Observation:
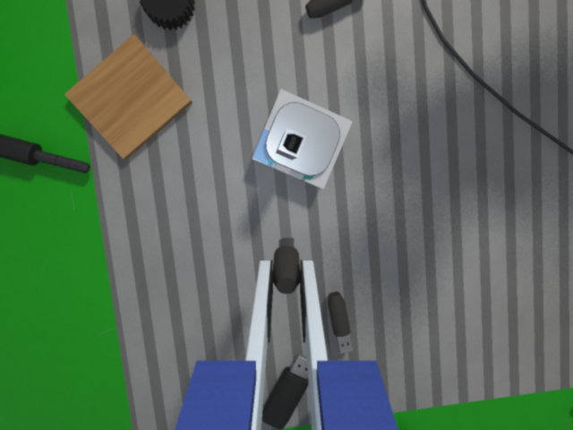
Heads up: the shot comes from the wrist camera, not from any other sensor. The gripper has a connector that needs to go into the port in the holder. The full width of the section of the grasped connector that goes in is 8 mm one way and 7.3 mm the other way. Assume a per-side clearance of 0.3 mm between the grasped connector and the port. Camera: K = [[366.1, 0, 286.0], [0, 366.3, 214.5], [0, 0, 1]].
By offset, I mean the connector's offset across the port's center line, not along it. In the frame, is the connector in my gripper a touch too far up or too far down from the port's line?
down
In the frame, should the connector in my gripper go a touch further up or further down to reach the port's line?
up
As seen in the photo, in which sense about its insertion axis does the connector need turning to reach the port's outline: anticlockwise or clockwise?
clockwise
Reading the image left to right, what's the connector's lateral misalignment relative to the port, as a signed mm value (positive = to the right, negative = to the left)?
-3.1 mm
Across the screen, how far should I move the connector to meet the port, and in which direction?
3.1 mm to the right
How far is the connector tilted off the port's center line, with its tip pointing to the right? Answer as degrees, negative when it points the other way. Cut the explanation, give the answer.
4
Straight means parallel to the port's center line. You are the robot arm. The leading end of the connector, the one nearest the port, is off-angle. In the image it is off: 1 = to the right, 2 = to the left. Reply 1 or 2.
1
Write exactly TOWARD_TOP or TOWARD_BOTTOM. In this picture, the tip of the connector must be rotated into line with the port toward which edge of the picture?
TOWARD_BOTTOM
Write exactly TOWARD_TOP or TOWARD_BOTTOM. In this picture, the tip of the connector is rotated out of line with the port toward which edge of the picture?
TOWARD_TOP
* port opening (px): (292, 142)
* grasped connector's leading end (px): (286, 244)
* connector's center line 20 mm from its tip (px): (286, 263)
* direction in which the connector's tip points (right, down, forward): [0.00, -0.35, 0.94]
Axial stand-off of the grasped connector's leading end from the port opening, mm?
Unclear when looking along the axis: probably 0 to 8 mm. A side view would help.
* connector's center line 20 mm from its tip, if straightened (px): (289, 253)
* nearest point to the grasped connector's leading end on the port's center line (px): (292, 142)
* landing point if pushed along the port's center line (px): (286, 243)
